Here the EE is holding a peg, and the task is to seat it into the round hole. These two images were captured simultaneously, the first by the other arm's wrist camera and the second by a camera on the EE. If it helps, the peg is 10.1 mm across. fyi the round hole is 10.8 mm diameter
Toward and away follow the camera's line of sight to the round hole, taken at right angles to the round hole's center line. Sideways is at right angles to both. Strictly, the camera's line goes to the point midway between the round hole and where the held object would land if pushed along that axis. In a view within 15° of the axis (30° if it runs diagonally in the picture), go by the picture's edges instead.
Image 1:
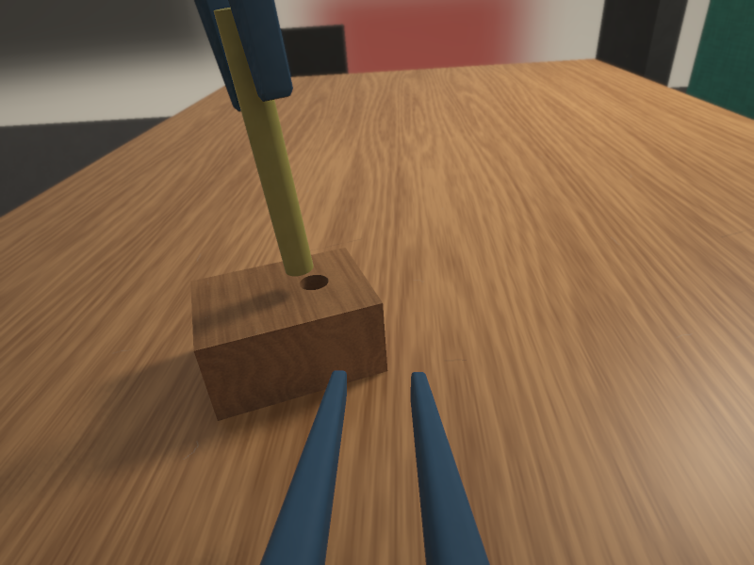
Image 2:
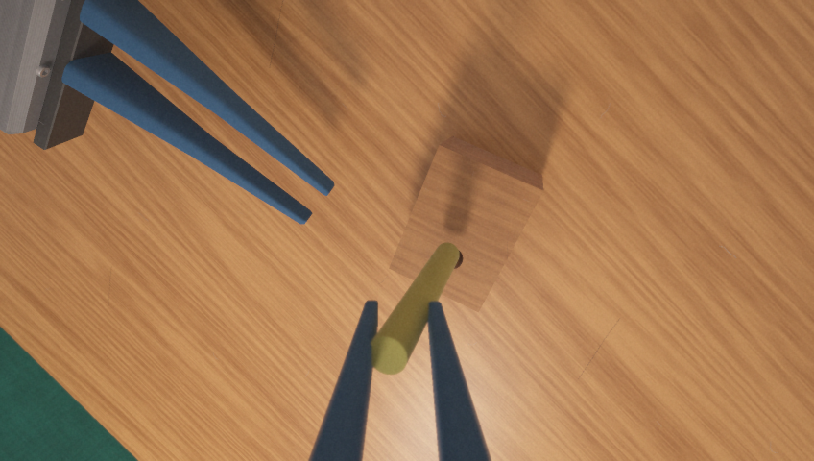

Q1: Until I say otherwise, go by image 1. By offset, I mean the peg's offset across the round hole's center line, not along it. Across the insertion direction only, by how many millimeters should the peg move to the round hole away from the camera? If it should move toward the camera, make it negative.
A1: +2.5 mm
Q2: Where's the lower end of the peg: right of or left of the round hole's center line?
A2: Left
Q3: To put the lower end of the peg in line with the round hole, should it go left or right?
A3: Right
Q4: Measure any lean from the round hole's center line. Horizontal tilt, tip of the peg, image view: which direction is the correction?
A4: Left
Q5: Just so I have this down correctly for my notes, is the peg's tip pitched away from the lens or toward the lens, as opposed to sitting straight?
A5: Away
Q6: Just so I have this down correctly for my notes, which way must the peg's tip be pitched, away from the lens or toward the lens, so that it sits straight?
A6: Toward
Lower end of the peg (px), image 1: [299, 268]
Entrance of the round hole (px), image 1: [313, 282]
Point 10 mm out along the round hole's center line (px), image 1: [310, 258]
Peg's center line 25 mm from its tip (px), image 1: [282, 203]
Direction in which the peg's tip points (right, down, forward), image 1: [0.12, 0.82, 0.56]
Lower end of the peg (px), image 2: [447, 254]
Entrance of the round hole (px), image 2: [450, 257]
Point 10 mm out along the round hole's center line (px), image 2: [446, 266]
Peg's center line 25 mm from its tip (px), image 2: [435, 274]
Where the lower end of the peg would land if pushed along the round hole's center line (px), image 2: [450, 247]
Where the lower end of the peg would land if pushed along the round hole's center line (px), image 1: [302, 287]
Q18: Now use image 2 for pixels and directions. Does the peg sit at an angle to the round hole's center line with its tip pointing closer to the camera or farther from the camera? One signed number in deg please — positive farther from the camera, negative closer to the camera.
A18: +4
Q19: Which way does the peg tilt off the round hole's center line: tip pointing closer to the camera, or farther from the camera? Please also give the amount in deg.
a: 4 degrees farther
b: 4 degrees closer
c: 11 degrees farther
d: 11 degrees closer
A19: a
